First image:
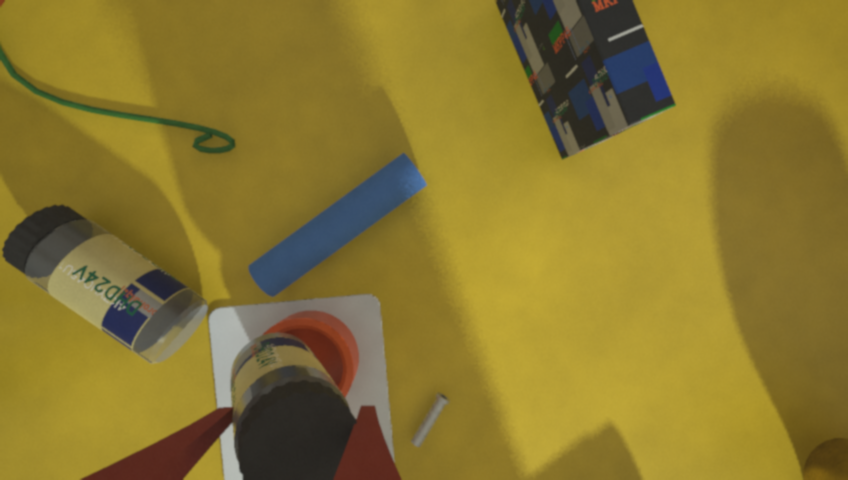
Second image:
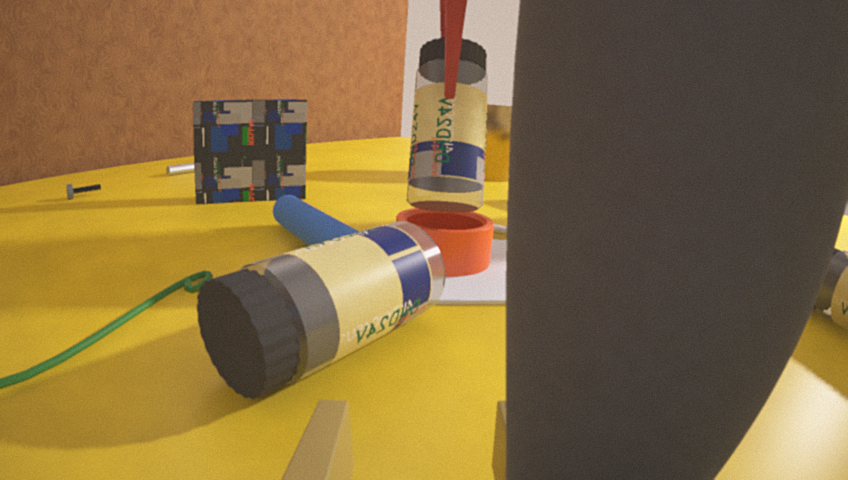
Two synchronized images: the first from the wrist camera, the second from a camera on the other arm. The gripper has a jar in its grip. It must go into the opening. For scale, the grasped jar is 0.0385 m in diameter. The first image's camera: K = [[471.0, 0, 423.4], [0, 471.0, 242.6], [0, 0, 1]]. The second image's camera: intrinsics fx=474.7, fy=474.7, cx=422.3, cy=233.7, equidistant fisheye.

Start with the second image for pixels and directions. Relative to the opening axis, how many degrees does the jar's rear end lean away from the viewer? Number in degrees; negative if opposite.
22
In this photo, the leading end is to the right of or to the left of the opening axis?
Left
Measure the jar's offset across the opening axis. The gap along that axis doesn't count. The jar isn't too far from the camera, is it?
No, it isn't.
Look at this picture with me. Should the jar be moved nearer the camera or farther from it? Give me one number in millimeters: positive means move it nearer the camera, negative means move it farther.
-10.8 mm
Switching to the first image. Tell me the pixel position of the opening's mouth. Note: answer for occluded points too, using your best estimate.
x=301, y=370
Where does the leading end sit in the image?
x=273, y=372
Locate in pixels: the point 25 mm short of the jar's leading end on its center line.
x=279, y=388
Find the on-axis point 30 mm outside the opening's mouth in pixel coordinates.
x=284, y=390
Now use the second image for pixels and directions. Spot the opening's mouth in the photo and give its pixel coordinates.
x=445, y=218
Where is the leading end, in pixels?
x=444, y=206
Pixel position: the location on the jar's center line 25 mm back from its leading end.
x=447, y=158
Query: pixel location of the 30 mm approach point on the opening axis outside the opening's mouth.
x=449, y=161
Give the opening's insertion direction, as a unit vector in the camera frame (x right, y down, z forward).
[-0.06, 0.96, 0.28]
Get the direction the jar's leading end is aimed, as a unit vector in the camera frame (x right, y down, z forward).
[-0.07, 0.99, -0.10]
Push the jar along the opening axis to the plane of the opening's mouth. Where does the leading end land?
x=443, y=223
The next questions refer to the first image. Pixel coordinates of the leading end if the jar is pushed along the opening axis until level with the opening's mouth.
x=279, y=367
